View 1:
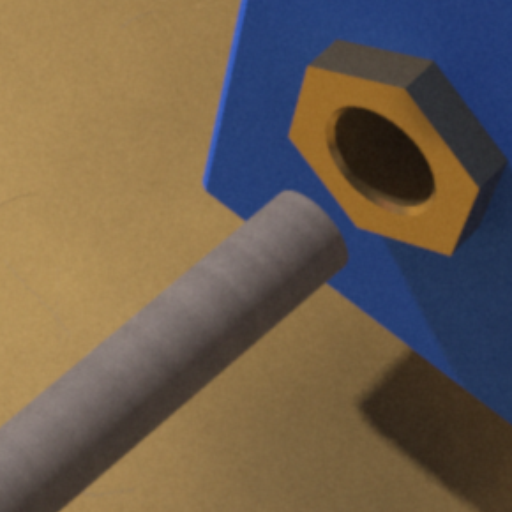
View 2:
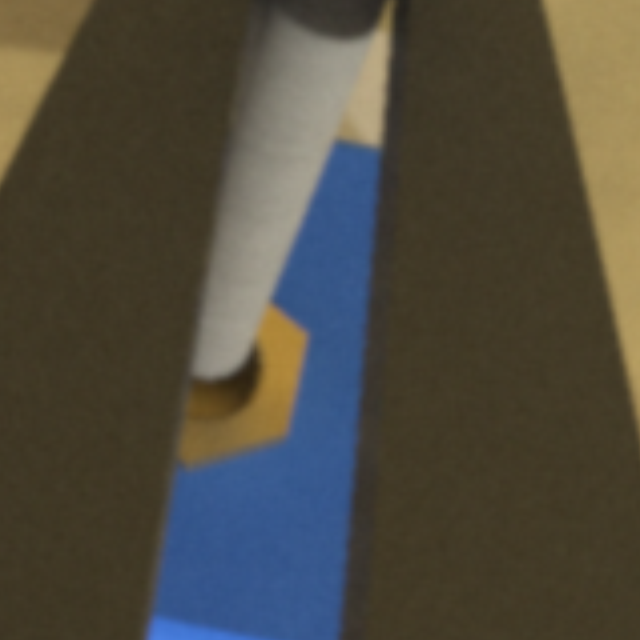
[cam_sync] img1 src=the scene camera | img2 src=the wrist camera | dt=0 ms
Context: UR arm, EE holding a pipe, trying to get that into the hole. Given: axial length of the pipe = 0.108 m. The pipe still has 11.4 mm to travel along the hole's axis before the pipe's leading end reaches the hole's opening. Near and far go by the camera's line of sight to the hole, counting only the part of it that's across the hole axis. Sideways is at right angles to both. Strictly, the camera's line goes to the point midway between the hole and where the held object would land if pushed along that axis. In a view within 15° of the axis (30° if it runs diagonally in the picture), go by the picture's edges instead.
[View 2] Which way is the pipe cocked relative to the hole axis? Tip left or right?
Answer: left
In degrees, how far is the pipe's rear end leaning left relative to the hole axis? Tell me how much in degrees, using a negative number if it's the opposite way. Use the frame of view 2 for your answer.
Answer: -5.2
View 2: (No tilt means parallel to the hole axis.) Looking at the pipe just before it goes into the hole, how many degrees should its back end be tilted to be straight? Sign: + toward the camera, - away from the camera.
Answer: +3.8°
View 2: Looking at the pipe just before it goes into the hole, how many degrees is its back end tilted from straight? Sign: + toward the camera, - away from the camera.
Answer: -3.8°
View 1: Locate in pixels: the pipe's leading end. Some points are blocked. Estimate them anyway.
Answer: (312, 229)
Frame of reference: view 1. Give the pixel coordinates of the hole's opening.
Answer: (379, 161)
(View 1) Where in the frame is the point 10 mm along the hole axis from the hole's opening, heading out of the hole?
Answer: (318, 219)
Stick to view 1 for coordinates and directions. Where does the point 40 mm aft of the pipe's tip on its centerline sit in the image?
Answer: (18, 479)
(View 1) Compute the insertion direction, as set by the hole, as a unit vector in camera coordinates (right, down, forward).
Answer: [0.70, -0.61, 0.37]
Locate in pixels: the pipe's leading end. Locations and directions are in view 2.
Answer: (207, 336)
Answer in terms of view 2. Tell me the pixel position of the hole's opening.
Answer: (208, 364)
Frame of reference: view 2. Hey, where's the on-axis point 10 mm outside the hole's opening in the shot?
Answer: (209, 340)
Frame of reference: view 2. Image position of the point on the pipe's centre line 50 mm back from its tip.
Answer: (273, 135)
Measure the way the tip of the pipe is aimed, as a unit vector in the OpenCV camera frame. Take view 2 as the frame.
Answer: [-0.19, 0.53, 0.82]
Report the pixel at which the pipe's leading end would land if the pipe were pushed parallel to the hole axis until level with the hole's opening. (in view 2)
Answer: (205, 364)
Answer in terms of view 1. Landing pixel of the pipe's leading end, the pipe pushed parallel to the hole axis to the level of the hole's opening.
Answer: (381, 163)
